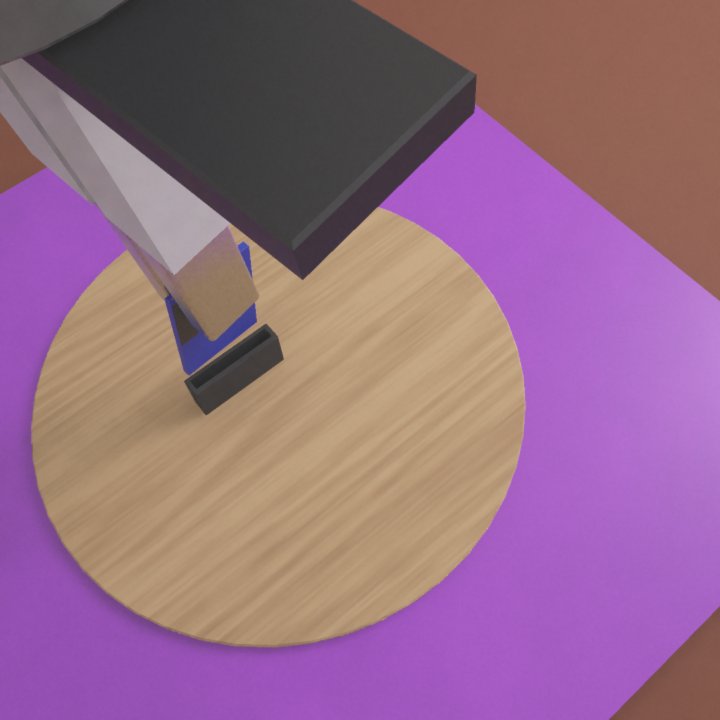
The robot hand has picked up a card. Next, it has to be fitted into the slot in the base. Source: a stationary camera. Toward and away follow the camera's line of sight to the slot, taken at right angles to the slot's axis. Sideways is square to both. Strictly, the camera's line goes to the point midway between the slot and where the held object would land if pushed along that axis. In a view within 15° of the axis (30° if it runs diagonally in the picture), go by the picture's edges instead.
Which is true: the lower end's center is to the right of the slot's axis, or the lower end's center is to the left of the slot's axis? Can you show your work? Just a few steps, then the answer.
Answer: Lower end at x=221, y=346, slot at x=231, y=358
Gap along the axis ≈ 5.8 mm
Pushed straight in, it lands at x=225, y=356
Its miss has a component of 4.8 px left
Scale that way ≈ 3.71 px/mm
Offset = 4.8 / 3.71 = 1.3 mm
Final answer: left

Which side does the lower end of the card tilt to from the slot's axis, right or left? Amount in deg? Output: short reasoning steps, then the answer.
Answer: Lower end at x=221, y=346
10 mm back along its center line: x=217, y=325
If it were straight, that would be at x=213, y=327
The difference has a component of 4.6 px right
At about 3.97 px/mm, that's 4.6 / 3.97 = 1.2 mm
Its top leans asin(1.2 / 10) = 7° that way, so its lower end points left
Final answer: 7° left

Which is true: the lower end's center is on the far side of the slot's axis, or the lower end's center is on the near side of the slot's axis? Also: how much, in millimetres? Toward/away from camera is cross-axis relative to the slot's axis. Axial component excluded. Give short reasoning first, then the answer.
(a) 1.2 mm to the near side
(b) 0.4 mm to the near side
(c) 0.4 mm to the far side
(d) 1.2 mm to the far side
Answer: Lower end at x=221, y=346, slot at x=231, y=358
Gap along the axis ≈ 5.8 mm
Pushed straight in, it lands at x=225, y=356
Its miss has a component of 3.9 px to the far side
Scale that way ≈ 3.2 px/mm
Offset = 3.9 / 3.2 = 1.2 mm
Final answer: d

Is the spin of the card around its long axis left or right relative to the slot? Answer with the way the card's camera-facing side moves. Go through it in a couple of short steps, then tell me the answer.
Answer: Across its lower end, its midline runs from x=186, y=373 to x=254, y=320
Matched to the slot, that would run from x=182, y=369 to x=258, y=323
So it's rolled about 8° right
Final answer: right
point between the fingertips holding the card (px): x=211, y=298
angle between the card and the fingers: 12°
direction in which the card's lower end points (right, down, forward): [-0.05, 0.53, 0.85]
